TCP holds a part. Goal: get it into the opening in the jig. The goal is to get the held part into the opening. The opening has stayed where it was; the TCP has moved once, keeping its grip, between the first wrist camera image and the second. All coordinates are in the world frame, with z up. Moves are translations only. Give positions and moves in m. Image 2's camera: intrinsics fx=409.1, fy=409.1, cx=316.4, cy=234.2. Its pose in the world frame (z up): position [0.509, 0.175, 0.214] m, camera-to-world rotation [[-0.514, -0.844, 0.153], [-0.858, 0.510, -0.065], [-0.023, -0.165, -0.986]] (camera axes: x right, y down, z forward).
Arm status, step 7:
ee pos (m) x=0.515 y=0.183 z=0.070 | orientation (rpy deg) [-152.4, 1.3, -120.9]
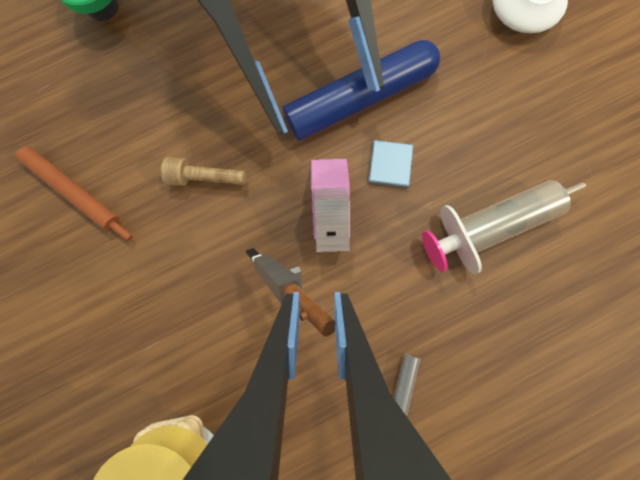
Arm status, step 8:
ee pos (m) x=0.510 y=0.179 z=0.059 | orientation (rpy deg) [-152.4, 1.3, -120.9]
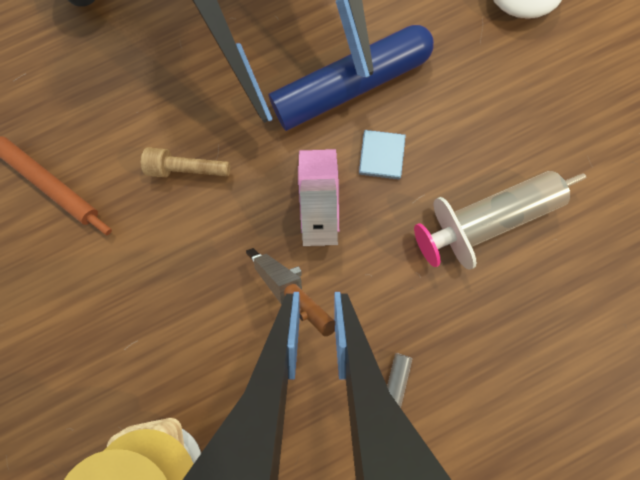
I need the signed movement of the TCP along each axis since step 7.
x=-0.005 y=-0.004 z=-0.011
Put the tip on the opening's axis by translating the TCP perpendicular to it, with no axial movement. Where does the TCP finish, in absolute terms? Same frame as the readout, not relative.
x=0.502 y=0.146 z=0.064
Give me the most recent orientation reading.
[-152.4, 1.3, -120.9]
